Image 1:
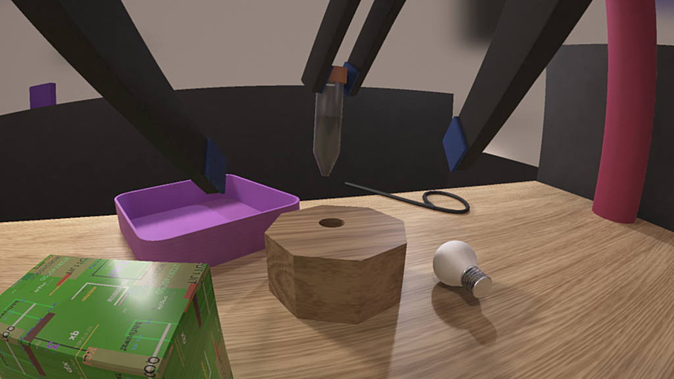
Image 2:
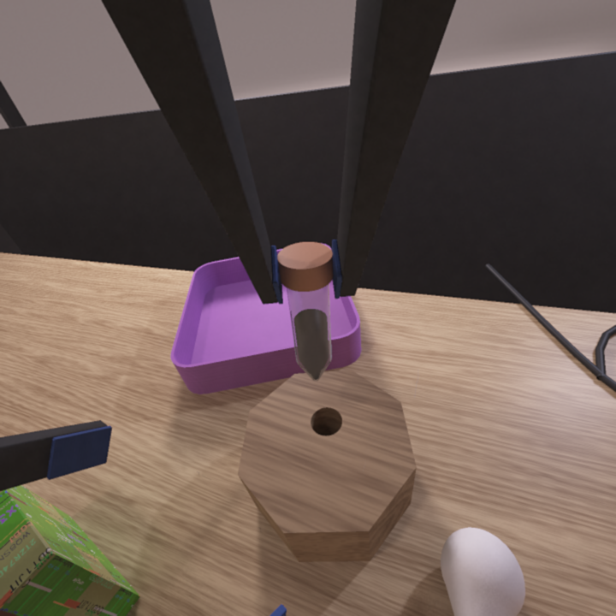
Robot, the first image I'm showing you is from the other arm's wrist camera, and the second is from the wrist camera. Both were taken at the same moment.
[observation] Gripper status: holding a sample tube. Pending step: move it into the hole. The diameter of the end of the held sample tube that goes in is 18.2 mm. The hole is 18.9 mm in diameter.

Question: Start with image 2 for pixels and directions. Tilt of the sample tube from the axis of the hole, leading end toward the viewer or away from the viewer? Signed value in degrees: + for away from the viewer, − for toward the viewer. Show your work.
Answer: Leading end at (315, 377)
50 mm back along its center line: (309, 304)
If it were straight, that would be at (302, 305)
The difference has a component of 0.0 px away from the viewer
At about 1.37 px/mm, that's 0.0 / 1.37 = 0.0 mm
Its tail end leans asin(0.0 / 50) = 0° that way
Answer: 0
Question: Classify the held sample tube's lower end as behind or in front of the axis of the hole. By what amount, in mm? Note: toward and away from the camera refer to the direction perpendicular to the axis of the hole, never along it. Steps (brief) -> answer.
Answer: Image 2: leading end at (315, 377), hole at (326, 421)
Image 1: leading end at (325, 175), hole at (331, 222)
Let g be the gap along the axis, d the offset away from image 2's camera, and s the offset to the right in image 2
s ≈ -1.6 mm
In image 2 it looks 22.7 mm out along the axis: 0.54 g + 0.84 d + 0.01 s = 22.7
In image 1 it looks 32.6 mm out along the axis: 0.93 g + 0.26 d + 0.26 s = 32.6
Solving: g = 34.1 mm, d = 5.1 mm
Answer: behind, 5.1 mm
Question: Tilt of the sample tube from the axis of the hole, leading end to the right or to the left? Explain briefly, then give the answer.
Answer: Leading end at (315, 377)
50 mm back along its center line: (309, 304)
If it were straight, that would be at (302, 305)
The difference has a component of 6.9 px to the right
At about 2.25 px/mm, that's 6.9 / 2.25 = 3.1 mm
Its tail end leans asin(3.1 / 50) = 4° that way, so its leading end points to the left
Answer: left
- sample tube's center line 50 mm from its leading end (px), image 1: (329, 103)
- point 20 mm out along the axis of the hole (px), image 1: (332, 196)
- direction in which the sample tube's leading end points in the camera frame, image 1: [-0.06, 0.97, 0.23]
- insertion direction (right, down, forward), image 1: [-0.01, 0.96, 0.27]
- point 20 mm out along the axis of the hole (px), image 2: (322, 400)
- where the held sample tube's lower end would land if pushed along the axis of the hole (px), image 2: (322, 413)
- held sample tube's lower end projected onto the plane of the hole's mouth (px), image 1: (325, 221)
